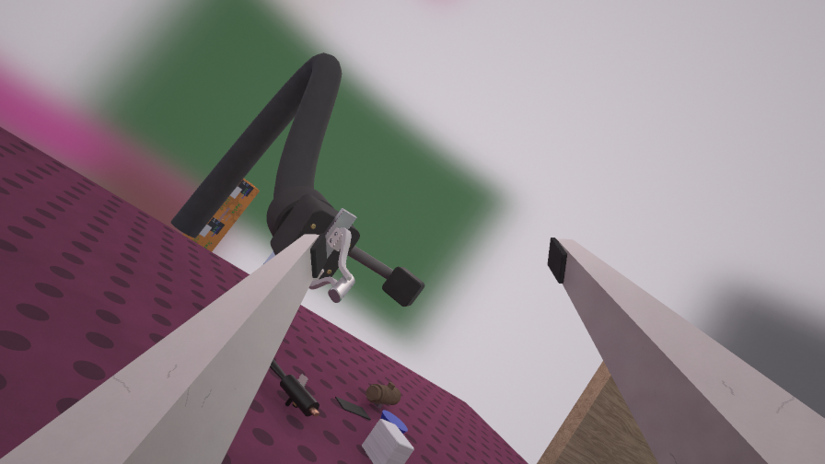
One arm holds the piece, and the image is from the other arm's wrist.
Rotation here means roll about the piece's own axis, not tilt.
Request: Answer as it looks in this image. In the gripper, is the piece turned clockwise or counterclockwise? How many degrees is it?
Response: 21 degrees clockwise
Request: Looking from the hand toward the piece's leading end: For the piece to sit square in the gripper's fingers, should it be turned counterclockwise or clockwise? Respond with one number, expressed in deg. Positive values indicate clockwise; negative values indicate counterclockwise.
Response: +21
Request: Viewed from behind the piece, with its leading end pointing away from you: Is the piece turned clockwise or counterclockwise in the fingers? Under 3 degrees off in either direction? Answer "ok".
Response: counterclockwise
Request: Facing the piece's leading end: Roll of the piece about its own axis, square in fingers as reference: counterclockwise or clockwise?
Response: clockwise
